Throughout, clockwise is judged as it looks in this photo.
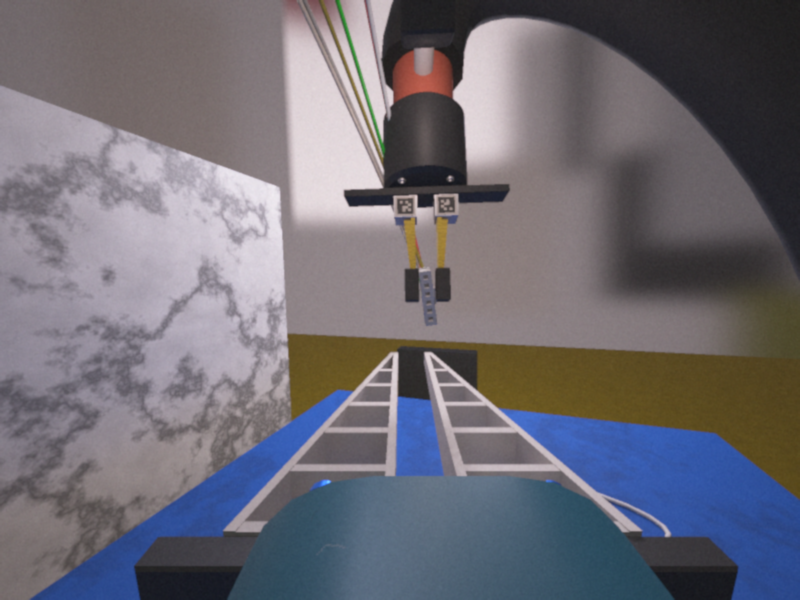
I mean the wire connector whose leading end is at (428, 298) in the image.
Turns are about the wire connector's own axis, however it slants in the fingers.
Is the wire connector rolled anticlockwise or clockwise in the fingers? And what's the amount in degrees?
anticlockwise, 6 degrees
